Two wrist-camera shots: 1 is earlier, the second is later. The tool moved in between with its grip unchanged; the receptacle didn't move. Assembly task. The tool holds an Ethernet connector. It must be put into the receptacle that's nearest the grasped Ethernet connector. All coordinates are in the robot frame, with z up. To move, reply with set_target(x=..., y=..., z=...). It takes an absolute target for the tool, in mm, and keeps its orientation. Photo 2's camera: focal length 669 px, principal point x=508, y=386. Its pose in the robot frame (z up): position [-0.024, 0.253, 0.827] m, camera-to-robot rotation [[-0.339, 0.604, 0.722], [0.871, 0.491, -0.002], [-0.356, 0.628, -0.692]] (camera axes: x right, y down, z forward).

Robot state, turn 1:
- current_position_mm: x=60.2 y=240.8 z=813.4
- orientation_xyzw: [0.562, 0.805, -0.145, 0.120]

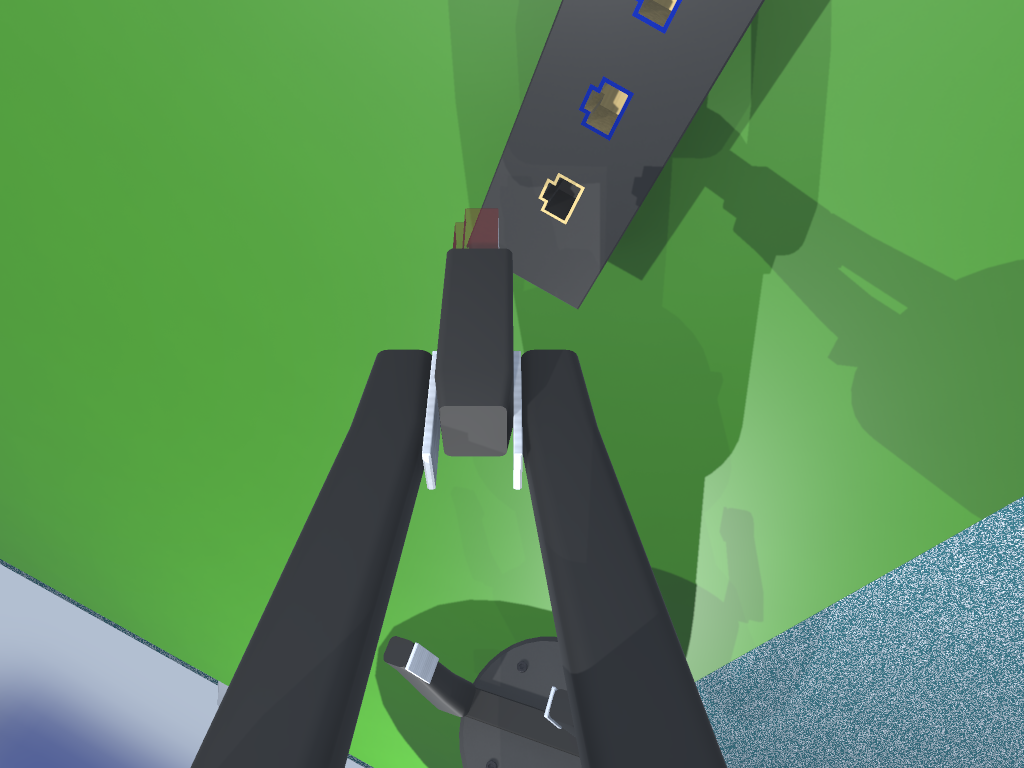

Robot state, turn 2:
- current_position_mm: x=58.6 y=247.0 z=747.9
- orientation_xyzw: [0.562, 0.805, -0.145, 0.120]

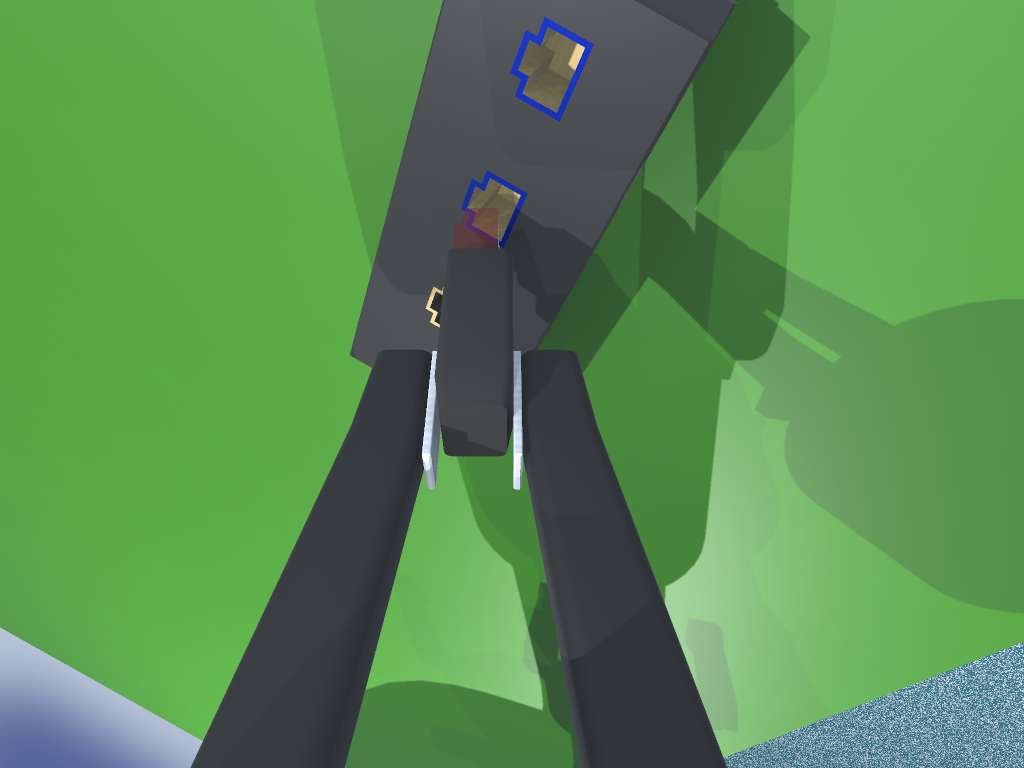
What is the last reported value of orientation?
[0.562, 0.805, -0.145, 0.120]
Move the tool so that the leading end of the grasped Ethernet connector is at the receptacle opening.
set_target(x=55.4, y=247.0, z=743.6)
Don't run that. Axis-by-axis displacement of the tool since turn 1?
x=-1.6 y=6.2 z=-65.5
